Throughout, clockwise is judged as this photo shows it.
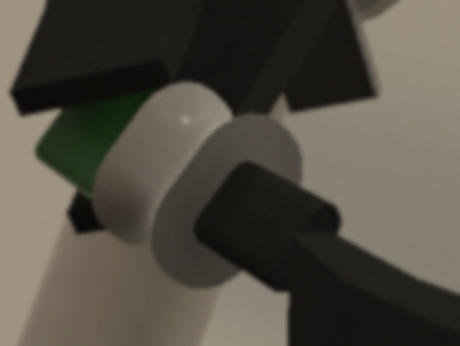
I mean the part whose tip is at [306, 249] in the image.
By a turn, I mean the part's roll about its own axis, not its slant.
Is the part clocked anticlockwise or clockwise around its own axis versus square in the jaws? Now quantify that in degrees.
24 degrees anticlockwise
